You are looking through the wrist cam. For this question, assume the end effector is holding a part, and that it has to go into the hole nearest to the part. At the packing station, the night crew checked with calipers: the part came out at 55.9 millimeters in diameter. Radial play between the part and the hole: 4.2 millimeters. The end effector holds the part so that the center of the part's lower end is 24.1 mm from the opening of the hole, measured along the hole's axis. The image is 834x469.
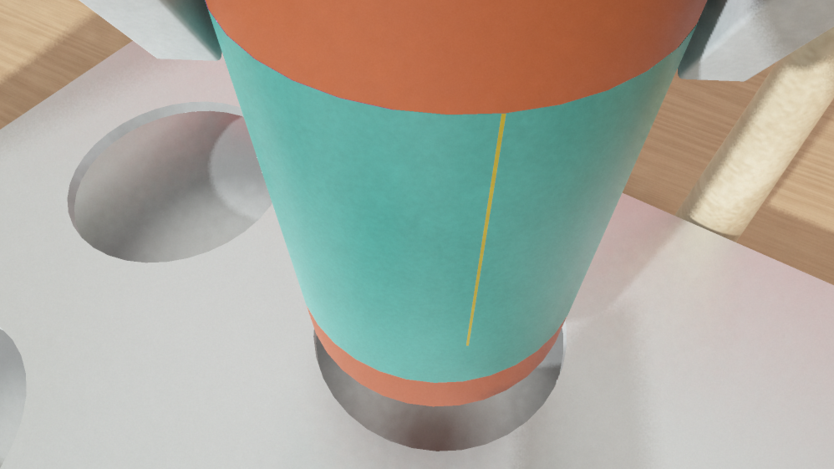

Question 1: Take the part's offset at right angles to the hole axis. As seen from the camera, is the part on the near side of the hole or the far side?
near
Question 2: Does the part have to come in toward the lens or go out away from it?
out
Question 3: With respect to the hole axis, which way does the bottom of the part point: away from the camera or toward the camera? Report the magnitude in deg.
0 degrees
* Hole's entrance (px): [440, 321]
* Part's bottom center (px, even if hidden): [436, 283]
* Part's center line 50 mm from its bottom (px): [444, 113]
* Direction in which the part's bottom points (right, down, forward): [-0.01, 0.58, 0.81]
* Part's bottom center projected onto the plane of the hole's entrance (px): [434, 331]
